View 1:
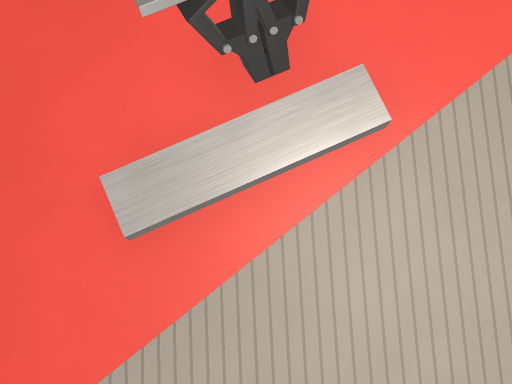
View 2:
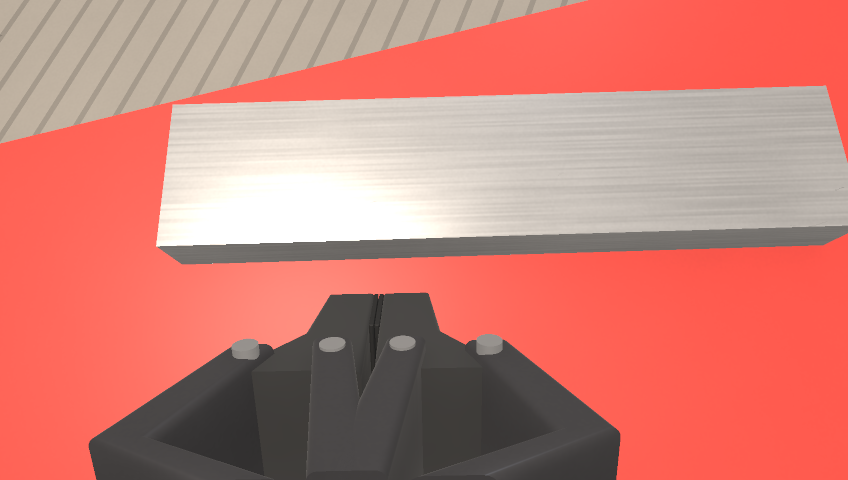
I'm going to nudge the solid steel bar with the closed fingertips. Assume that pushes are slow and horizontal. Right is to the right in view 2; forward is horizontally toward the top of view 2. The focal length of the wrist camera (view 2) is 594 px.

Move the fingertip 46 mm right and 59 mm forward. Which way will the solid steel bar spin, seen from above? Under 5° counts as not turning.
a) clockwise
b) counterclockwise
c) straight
c
